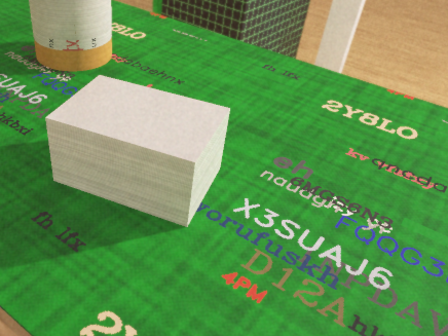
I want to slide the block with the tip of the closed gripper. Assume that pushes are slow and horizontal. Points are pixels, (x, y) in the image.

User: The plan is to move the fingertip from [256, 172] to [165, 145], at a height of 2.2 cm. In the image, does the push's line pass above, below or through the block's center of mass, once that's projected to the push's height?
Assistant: Through it

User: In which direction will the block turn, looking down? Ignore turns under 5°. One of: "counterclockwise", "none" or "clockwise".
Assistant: none
